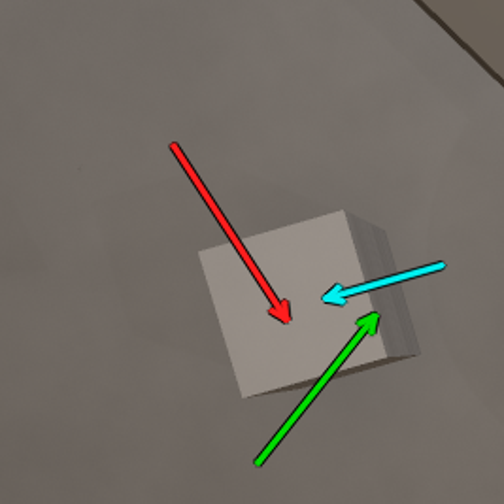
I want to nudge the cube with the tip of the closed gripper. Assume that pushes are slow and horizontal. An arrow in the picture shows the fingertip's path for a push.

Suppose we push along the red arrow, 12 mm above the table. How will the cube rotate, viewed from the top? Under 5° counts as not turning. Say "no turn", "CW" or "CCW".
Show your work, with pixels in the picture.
The push goes from (173, 145) to (286, 319).
In the picture, it goes mostly down.
The center of mass is at (319, 307). Projected to the push's height, it's at (331, 309).
The push's line passes left of the center of mass.
Pushing down, left of the center of mass, turns it counterclockwise.
Answer: CCW
